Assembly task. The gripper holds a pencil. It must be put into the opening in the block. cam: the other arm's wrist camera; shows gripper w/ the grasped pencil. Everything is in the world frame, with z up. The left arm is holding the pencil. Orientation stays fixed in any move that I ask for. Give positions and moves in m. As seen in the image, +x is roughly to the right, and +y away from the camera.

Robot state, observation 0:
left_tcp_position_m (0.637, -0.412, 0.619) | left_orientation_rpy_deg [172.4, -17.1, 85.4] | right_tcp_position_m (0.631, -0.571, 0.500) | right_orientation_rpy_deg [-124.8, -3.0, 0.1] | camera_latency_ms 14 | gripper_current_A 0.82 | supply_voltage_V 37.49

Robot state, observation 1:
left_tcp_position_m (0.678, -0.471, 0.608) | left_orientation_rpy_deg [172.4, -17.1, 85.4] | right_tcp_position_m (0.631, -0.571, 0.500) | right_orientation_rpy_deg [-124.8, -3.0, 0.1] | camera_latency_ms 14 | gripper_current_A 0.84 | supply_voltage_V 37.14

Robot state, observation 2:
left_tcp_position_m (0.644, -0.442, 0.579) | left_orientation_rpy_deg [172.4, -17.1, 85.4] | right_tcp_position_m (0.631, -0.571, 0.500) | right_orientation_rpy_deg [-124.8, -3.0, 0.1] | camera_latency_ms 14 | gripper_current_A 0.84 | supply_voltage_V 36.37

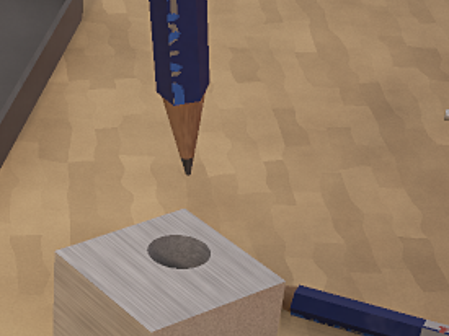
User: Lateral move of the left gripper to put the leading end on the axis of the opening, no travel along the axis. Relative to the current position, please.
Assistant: (0.000, 0.001, 0.000)

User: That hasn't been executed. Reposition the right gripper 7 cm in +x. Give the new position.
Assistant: (0.701, -0.571, 0.500)
